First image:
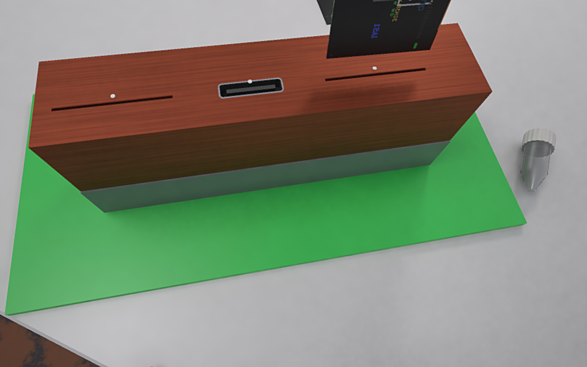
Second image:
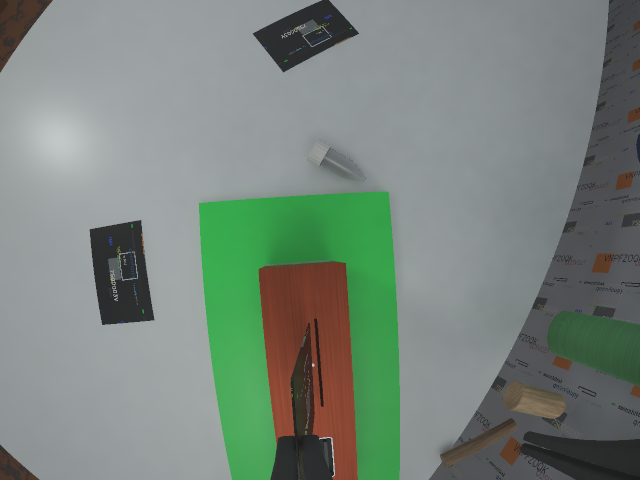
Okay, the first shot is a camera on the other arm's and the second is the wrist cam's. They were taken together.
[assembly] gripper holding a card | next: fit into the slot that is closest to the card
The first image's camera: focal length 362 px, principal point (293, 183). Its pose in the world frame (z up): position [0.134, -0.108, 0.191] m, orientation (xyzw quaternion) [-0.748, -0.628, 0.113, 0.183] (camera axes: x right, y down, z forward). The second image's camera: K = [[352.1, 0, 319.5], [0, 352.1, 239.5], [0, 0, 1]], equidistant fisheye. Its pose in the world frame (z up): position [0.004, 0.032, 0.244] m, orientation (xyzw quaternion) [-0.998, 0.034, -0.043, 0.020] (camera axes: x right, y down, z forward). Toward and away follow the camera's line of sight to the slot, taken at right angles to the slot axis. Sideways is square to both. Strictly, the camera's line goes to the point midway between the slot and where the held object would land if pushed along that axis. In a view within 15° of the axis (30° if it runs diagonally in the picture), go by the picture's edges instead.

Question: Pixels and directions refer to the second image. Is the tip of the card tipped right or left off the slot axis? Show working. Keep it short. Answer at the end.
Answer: Tip at (311, 370)
50 mm back along its center line: (305, 408)
If it were straight, that would be at (319, 407)
The difference has a component of 13.9 px left
At about 2.4 px/mm, that's 13.9 / 2.4 = 5.8 mm
Its back end leans asin(5.8 / 50) = 7° that way, so its tip points right
Answer: right
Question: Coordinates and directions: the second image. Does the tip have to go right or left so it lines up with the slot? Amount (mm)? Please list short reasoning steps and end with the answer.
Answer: Tip at (311, 370), slot at (319, 364)
Gap along the axis ≈ 9.1 mm
Pushed straight in, it lands at (310, 365)
Its miss has a component of 8.5 px left
Scale that way ≈ 1.73 px/mm
Offset = 8.5 / 1.73 = 4.9 mm
Answer: right, 4.9 mm
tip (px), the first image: (378, 54)
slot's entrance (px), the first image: (376, 74)
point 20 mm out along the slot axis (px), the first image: (387, 44)
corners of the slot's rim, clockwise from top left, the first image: (326, 78), (423, 68), (424, 70), (327, 80)
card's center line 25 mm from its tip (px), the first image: (392, 7)
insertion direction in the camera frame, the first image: [-0.06, 0.42, 0.91]
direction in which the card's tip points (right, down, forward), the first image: [-0.03, 0.52, 0.86]
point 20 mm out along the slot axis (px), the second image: (322, 375)
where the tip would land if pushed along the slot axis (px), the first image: (374, 66)
